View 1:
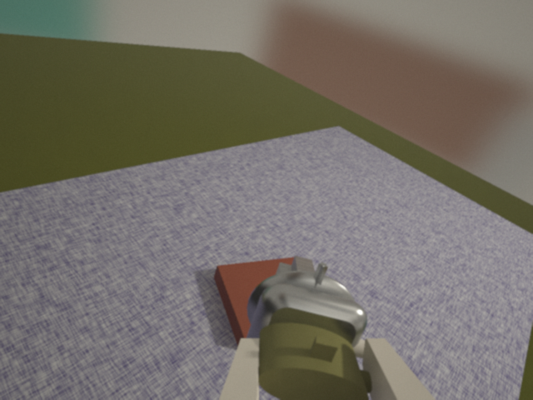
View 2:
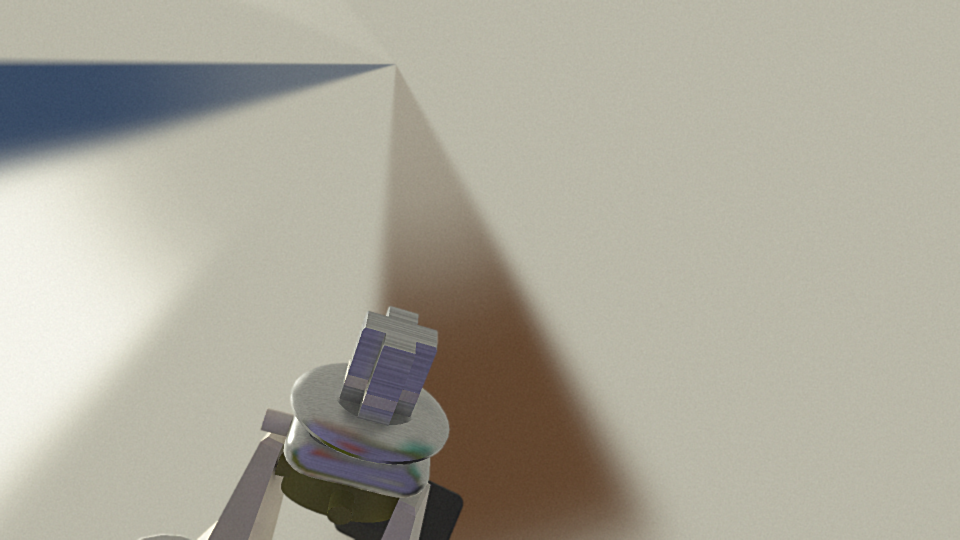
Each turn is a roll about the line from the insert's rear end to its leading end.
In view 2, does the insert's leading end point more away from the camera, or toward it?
Toward
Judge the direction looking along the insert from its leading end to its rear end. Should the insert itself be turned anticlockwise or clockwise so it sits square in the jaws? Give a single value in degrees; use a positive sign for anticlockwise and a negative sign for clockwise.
-16.3
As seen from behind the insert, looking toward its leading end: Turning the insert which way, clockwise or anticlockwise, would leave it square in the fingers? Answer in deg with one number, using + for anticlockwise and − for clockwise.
+16.3
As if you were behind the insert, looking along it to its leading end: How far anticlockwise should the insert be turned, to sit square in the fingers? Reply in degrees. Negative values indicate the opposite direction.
+16.3
